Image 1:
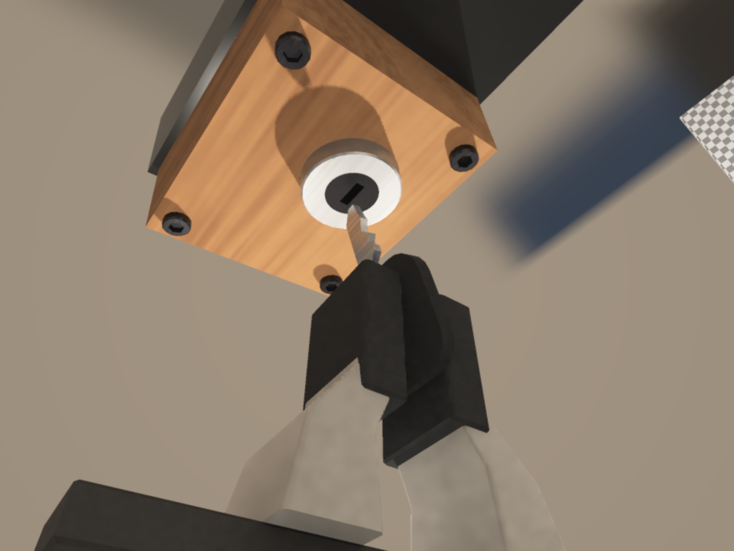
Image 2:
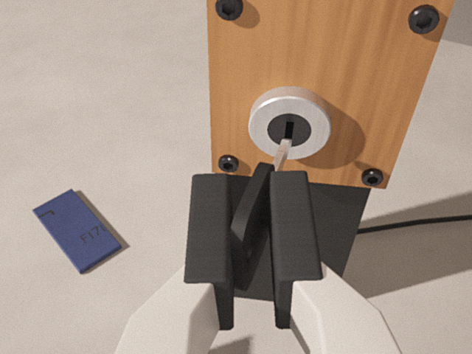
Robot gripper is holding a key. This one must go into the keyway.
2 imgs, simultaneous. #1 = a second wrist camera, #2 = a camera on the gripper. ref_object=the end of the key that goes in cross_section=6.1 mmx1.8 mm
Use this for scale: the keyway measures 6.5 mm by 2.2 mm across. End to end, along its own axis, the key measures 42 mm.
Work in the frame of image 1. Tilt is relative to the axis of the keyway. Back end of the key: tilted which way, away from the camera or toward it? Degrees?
Away from the camera, 8°

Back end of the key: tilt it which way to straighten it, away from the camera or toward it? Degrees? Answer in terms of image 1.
Toward the camera, 8°

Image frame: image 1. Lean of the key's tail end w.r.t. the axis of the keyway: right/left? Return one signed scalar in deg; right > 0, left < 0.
+9

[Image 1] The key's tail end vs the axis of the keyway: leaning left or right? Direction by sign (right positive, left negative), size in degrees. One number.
+9
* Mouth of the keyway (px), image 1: x=352, y=194
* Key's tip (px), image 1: x=353, y=208
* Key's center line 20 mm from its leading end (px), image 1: x=378, y=284
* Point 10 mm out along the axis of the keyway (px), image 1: x=355, y=226
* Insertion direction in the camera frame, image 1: [-0.09, -0.77, 0.63]
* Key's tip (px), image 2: x=288, y=141
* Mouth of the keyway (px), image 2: x=289, y=130
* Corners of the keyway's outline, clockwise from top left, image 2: x=286, y=121, x=294, y=121, x=291, y=139, x=284, y=139
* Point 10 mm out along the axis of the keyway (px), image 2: x=287, y=155
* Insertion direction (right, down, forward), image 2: [0.13, -0.71, 0.69]
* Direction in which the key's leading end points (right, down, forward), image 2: [0.34, -0.67, 0.66]
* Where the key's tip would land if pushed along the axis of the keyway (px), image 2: x=288, y=130
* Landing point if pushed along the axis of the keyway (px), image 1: x=352, y=194
